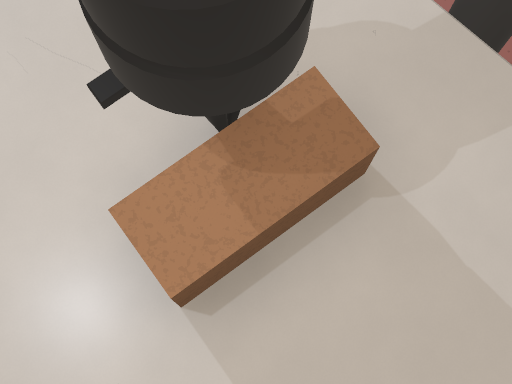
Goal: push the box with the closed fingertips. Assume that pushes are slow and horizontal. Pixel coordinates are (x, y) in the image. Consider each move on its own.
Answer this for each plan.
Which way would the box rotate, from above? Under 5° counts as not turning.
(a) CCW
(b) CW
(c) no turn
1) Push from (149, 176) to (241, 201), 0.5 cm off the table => a
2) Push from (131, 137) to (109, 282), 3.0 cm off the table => a
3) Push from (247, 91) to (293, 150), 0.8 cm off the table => b
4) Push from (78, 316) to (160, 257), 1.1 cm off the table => c
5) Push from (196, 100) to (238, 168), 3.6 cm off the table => c
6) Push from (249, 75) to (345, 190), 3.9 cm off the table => b
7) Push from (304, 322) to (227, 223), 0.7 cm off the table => b
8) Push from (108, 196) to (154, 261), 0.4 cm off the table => a
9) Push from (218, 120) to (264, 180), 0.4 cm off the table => b
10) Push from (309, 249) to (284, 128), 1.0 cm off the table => a
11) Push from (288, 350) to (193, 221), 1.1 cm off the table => b
